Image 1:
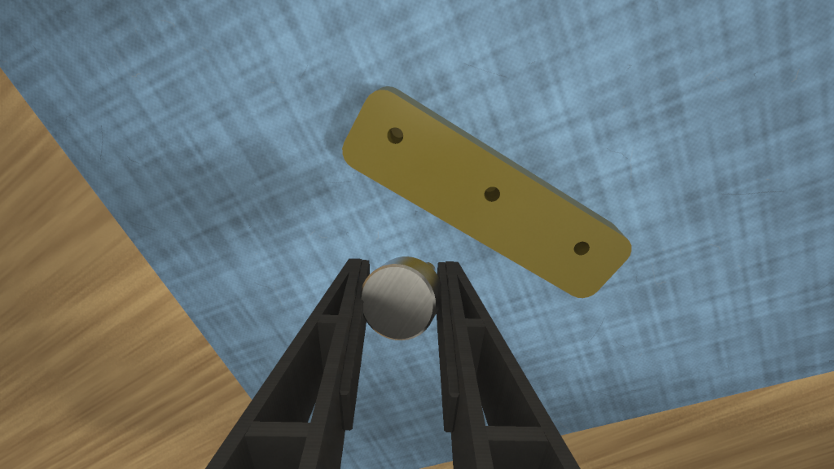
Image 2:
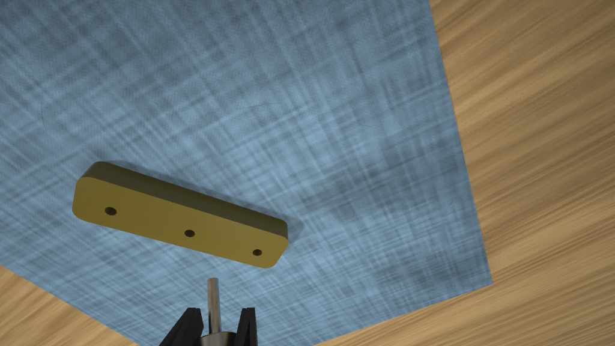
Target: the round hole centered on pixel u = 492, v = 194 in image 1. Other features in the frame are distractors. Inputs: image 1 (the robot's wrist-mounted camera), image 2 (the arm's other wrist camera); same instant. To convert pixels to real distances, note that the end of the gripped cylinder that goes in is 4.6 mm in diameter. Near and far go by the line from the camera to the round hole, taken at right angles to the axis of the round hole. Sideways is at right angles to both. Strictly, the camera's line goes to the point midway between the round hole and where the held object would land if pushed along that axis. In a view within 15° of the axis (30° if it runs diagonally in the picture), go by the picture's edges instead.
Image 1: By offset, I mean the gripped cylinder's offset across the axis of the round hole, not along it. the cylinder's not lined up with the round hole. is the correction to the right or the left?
to the right
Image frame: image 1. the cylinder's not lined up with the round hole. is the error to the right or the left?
to the left
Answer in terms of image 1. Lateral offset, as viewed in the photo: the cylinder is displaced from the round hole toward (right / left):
Left
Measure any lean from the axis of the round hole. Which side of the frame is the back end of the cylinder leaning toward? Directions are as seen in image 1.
Left
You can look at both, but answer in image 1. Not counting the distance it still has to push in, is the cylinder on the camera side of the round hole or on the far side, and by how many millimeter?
On the far side, 7.2 mm.
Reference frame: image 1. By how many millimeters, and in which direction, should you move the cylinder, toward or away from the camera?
7.2 mm toward the camera
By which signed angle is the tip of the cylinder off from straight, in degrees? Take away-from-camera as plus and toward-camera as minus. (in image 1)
+17°
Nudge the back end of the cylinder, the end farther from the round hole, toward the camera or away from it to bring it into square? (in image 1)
Away from it
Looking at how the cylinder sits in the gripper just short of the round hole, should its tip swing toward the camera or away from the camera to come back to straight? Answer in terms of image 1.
Its tip should swing 17° toward the camera.
